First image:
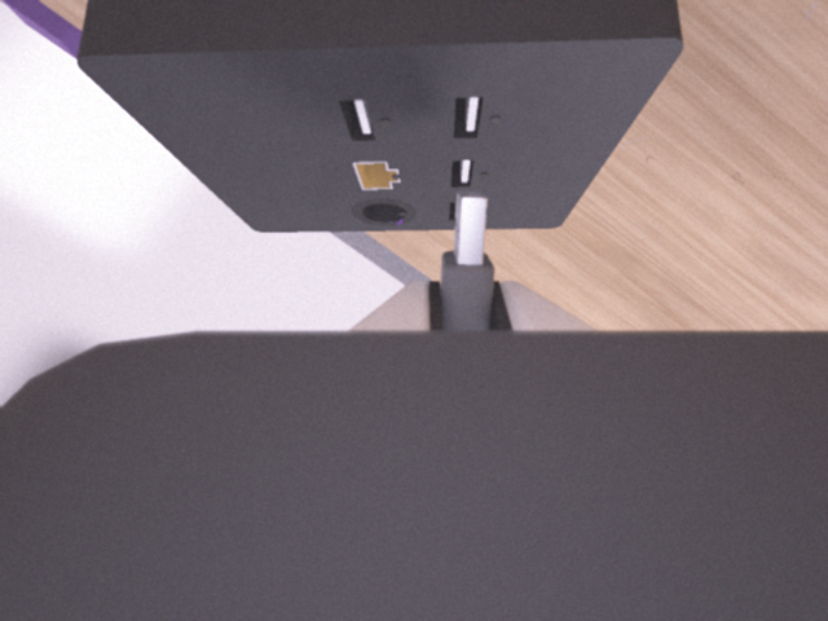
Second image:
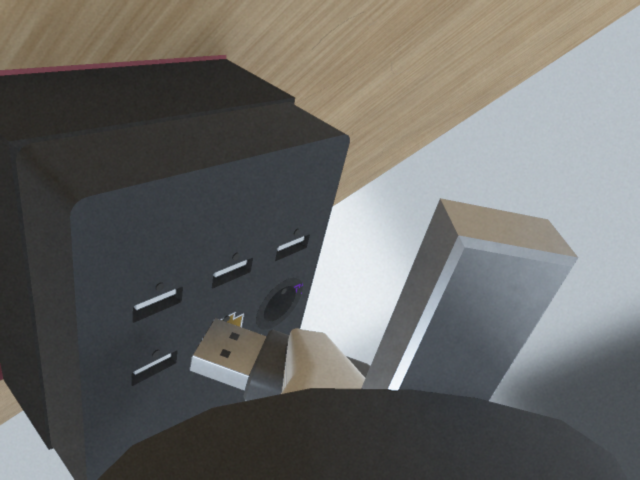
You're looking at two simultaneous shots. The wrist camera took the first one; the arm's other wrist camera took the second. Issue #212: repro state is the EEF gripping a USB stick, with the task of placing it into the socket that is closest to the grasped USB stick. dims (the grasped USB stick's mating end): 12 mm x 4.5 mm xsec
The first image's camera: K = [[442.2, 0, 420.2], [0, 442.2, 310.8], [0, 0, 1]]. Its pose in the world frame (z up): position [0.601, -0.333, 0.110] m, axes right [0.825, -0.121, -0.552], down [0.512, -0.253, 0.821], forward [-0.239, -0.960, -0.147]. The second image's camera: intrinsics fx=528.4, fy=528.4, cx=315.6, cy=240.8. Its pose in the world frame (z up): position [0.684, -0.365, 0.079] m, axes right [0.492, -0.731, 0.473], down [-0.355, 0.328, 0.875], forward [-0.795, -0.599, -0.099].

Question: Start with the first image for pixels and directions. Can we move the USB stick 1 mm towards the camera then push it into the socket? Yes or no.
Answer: No. Tilt the USB stick's tail end 5.2° right and 30.8° towards the camera, pivoting on its tip. Roll it 2.3° counterclockwise, as seen from its tail end. Then make that move, and slide it straight in.
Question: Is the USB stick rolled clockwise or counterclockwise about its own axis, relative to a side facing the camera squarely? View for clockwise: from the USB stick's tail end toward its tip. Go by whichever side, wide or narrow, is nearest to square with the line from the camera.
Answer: clockwise
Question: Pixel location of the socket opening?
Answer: [467, 119]
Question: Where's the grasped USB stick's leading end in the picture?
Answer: [471, 194]
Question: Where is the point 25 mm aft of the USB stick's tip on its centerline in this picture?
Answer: [462, 321]
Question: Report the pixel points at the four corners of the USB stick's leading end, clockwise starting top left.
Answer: [456, 191], [479, 192], [487, 197], [461, 196]
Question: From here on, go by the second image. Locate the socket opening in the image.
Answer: [158, 304]
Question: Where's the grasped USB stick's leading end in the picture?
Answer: [202, 343]
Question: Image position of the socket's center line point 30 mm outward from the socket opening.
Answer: [246, 394]
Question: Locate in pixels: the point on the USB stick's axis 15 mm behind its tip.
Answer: [270, 367]
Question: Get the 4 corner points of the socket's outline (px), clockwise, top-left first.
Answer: [132, 306], [183, 286], [181, 302], [132, 323]
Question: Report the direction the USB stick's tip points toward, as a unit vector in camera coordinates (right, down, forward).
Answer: [-0.94, -0.33, 0.04]
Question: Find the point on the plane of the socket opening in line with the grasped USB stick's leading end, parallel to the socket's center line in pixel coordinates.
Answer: [161, 301]
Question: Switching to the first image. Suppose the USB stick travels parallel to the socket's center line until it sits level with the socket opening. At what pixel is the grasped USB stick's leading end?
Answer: [469, 121]
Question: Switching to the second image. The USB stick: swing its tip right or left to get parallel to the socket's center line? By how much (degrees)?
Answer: right, 24.4°
